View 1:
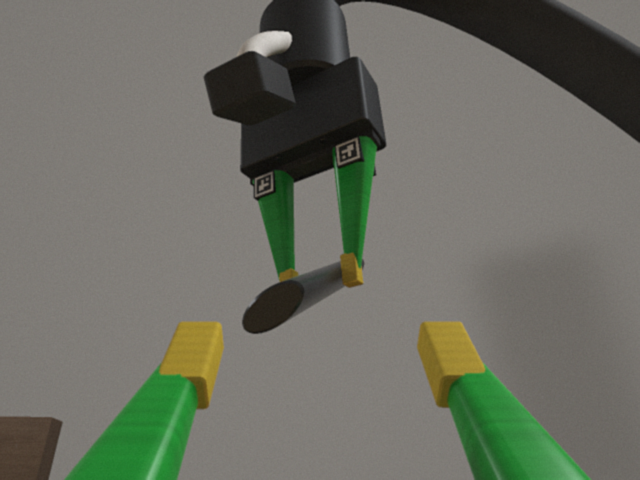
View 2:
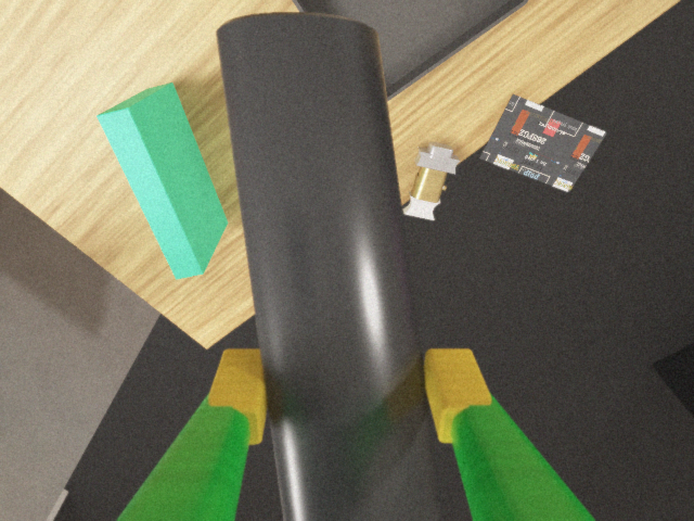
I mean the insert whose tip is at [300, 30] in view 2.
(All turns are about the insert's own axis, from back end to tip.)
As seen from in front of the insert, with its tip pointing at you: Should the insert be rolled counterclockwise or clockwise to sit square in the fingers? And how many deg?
Clockwise, 20 deg

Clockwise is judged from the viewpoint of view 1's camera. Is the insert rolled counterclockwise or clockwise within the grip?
Counterclockwise
